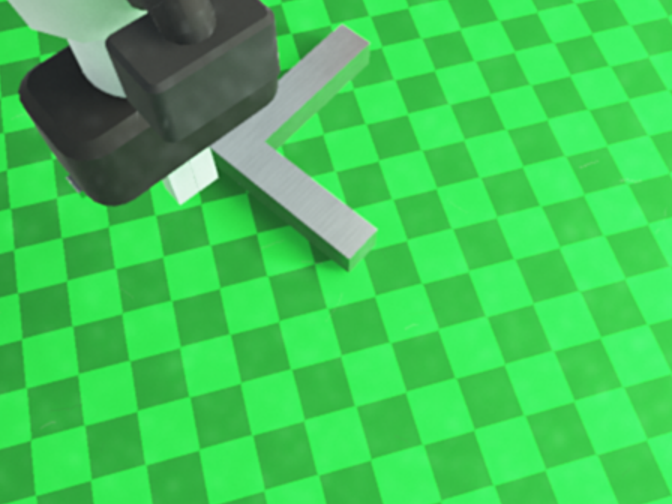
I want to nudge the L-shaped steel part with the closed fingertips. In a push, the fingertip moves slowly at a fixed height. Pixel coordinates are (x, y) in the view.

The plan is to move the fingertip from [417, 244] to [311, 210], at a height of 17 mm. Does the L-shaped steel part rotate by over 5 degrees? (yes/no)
yes
